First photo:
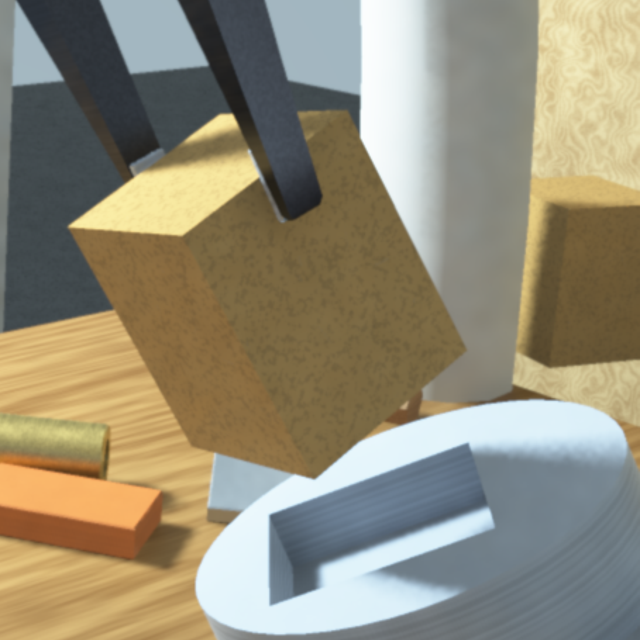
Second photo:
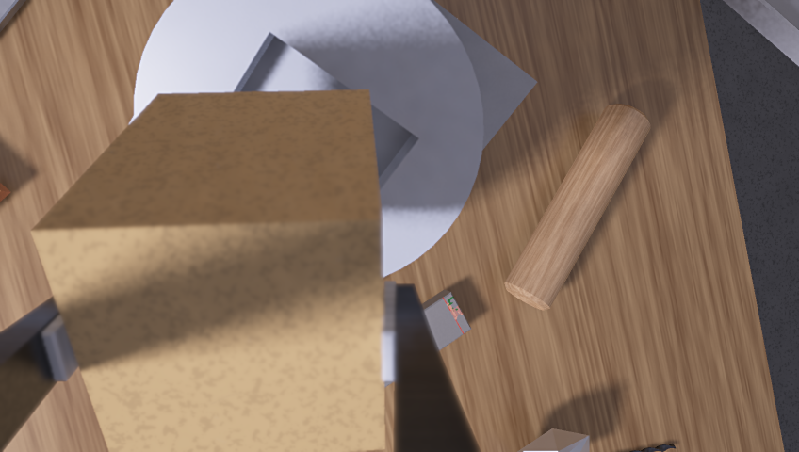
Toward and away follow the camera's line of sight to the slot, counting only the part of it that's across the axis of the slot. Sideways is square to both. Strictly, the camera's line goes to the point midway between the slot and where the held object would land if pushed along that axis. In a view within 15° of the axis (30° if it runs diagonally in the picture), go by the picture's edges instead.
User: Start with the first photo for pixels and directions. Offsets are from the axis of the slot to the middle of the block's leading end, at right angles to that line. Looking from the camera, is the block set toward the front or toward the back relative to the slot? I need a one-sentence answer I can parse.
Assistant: It is set toward the back.
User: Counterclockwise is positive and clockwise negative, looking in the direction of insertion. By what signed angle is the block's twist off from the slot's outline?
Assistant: +35.9°
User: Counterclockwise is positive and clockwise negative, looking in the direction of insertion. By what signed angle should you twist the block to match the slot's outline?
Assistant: -35.9°
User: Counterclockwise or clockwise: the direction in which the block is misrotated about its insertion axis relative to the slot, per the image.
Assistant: counterclockwise
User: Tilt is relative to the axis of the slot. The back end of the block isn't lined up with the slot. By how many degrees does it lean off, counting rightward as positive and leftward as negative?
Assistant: -3.6°
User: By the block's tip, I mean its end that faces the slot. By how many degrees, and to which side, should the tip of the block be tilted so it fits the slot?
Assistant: 3.6° to the left
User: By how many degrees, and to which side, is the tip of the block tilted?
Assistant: 3.6° to the right
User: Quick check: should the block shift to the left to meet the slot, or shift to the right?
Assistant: It should shift to the left.
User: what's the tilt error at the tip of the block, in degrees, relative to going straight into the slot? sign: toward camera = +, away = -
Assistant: -7.0°
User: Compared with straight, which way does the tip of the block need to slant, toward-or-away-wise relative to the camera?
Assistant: Toward the camera
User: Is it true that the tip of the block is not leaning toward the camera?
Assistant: Yes
